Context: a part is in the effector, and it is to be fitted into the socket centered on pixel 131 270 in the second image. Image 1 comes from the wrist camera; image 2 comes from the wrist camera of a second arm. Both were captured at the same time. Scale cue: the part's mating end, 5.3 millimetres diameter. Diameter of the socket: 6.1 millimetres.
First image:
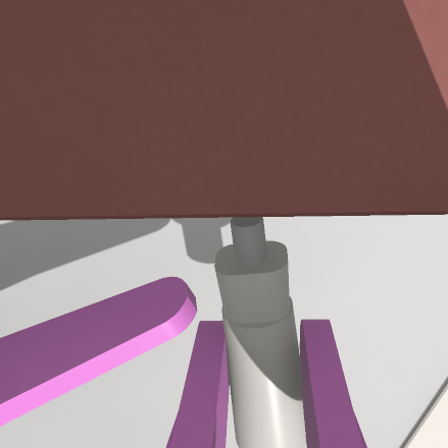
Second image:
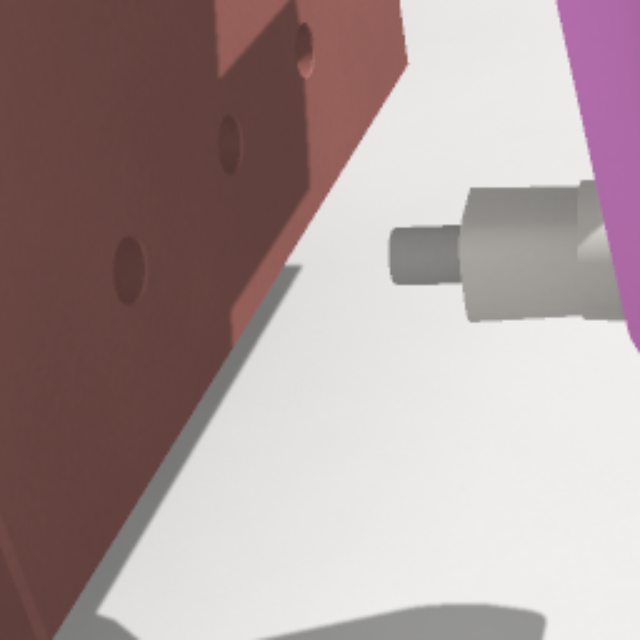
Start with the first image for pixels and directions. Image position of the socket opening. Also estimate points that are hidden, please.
[152, 102]
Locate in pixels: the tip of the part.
[246, 219]
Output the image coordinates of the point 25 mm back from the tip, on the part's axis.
[261, 342]
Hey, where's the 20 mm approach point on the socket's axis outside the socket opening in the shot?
[166, 233]
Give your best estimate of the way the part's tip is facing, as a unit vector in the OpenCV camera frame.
[-0.10, -0.89, -0.45]
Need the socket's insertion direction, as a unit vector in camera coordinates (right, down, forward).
[-0.01, -0.89, -0.45]
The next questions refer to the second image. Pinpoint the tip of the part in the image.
[394, 256]
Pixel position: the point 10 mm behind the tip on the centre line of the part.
[504, 252]
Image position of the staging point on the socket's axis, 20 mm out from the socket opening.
[343, 275]
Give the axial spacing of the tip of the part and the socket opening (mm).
21
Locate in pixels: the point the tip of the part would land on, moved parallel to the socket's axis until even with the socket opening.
[194, 253]
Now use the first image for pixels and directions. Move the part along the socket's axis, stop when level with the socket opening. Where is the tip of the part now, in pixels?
[242, 91]
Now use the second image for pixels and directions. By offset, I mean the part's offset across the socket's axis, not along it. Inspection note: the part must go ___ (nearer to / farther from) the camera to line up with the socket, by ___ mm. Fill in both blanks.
Nearer to, 13 mm
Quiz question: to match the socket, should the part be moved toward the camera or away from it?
Toward it
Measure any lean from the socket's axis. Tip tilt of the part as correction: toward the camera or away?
As correction, the tip should be tilted 3.9° away from the camera.
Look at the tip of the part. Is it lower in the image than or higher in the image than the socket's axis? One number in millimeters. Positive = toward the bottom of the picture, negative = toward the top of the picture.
-2
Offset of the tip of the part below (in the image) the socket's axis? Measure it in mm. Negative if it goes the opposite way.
-2
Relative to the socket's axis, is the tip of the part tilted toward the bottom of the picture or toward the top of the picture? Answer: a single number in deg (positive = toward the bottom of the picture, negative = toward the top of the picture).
2.7
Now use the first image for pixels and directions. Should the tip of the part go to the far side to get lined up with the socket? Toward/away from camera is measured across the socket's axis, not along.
No
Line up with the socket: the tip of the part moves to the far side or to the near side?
Near side
